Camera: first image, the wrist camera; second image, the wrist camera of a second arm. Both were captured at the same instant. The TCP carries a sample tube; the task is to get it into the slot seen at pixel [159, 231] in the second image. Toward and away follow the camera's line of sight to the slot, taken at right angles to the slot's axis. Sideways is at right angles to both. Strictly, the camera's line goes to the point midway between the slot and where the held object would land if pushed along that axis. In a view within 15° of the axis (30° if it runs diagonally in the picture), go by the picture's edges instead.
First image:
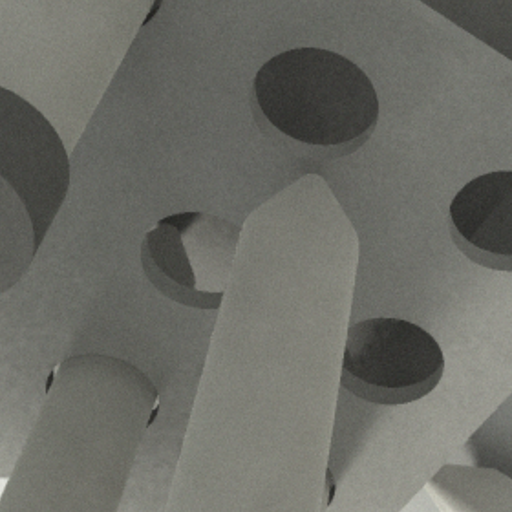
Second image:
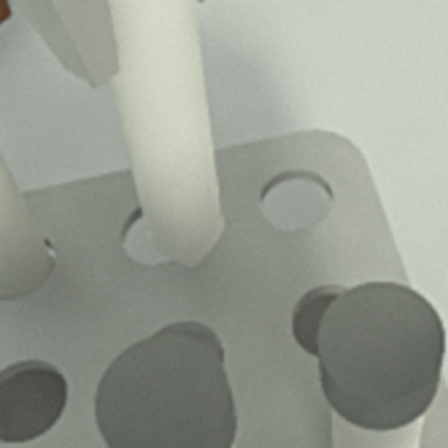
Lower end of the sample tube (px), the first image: (312, 185)
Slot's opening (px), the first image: (314, 105)
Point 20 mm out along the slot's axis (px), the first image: (288, 198)
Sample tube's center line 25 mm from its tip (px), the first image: (284, 318)
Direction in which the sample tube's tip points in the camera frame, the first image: [-0.03, -0.60, 0.80]
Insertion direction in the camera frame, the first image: [-0.01, -0.57, 0.82]
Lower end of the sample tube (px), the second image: (191, 259)
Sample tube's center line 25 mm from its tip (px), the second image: (177, 186)
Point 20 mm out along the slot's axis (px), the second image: (141, 173)
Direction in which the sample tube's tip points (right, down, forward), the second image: [-0.04, 0.62, 0.78]
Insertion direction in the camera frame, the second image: [-0.01, 0.63, 0.78]
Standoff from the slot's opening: 1.4 mm
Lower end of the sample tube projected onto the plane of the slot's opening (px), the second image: (192, 262)
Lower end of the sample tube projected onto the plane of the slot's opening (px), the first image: (314, 179)
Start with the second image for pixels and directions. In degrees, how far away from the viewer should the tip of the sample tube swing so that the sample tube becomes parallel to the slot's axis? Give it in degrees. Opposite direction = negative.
-1
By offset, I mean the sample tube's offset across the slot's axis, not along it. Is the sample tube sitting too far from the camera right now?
No
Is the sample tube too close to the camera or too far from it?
Too close
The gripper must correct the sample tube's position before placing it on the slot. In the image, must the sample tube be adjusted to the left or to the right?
To the left
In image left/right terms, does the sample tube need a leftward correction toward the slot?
Yes
